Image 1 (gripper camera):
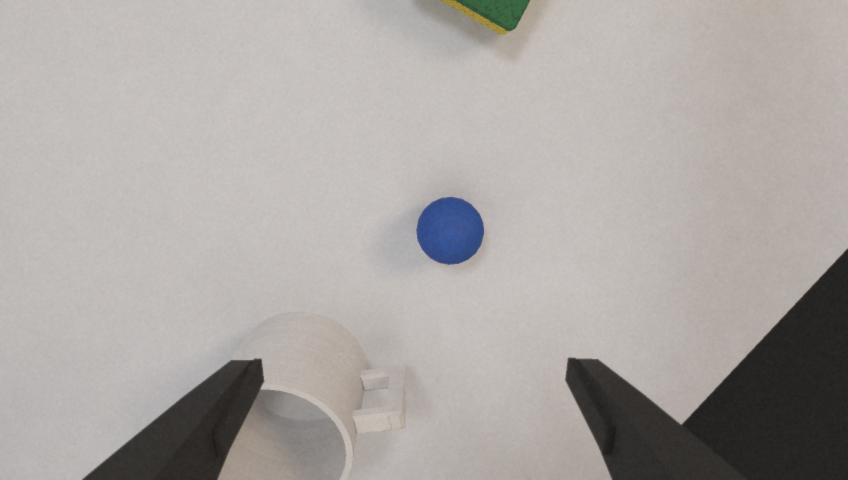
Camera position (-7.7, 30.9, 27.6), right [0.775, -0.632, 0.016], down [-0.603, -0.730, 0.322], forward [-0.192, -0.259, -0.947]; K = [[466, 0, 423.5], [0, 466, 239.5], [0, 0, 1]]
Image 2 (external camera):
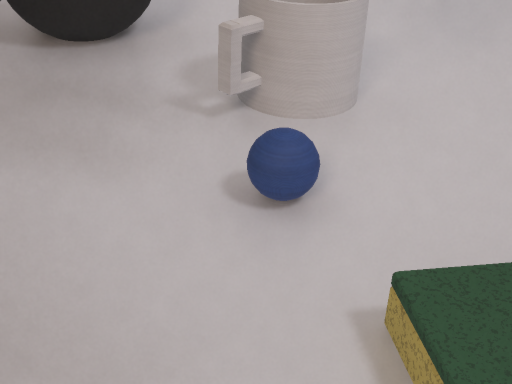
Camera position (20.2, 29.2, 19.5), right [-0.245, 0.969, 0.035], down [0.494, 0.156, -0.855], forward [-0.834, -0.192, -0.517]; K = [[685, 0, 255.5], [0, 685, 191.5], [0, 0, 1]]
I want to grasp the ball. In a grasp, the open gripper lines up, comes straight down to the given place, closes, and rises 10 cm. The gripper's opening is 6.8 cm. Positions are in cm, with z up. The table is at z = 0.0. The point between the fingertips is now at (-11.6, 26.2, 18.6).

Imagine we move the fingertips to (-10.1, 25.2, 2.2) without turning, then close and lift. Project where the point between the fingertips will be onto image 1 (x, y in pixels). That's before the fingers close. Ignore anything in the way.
(447, 194)

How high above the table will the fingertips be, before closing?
2.2 cm

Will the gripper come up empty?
Yes.

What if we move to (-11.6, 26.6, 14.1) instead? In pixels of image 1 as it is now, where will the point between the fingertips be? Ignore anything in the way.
(408, 276)

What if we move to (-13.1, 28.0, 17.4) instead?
(321, 323)
